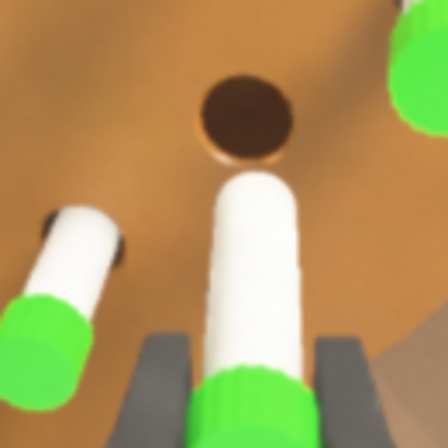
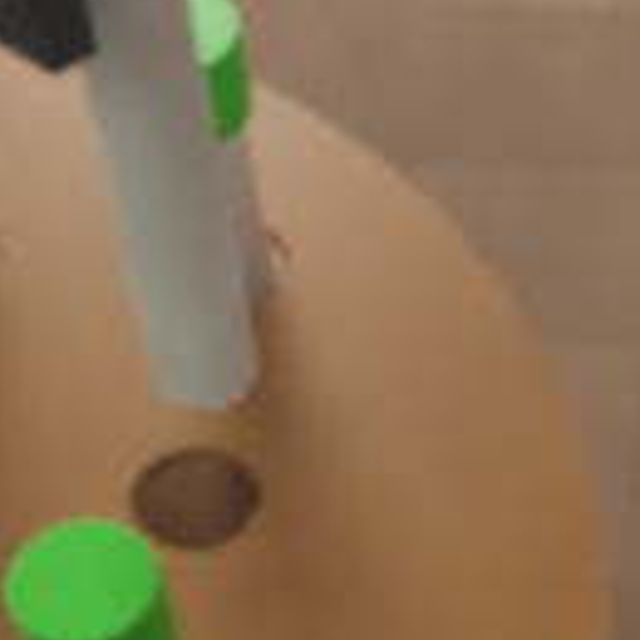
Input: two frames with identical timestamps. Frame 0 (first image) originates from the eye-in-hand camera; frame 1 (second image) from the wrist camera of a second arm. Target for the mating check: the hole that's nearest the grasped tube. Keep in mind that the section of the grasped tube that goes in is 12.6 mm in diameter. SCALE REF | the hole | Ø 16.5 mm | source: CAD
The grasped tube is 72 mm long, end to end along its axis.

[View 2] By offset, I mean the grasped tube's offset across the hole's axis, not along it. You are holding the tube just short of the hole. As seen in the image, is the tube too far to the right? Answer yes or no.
Yes

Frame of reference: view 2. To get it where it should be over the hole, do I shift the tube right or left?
left

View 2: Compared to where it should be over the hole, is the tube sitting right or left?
right

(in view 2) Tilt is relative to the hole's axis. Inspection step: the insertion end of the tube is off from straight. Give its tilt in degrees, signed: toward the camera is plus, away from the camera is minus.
7°

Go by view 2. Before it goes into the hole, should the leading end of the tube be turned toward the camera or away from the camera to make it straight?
away

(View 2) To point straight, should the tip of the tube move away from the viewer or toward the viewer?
away

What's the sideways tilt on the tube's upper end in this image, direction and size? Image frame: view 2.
Right, 2°
